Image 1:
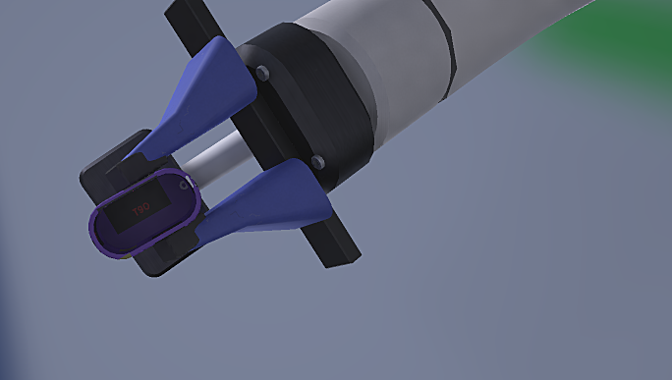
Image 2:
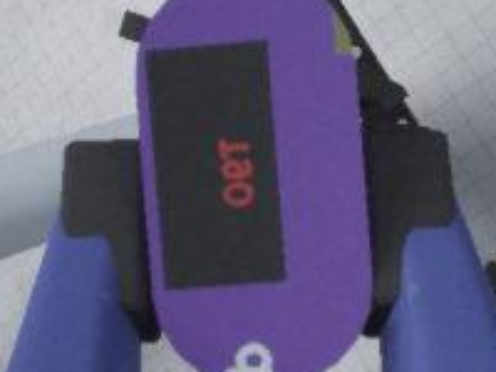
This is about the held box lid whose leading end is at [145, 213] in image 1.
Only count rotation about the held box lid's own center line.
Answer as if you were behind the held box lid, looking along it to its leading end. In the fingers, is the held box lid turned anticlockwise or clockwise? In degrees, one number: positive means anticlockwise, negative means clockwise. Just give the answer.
3.1
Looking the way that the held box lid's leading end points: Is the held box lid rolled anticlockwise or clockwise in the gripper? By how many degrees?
3.1° anticlockwise
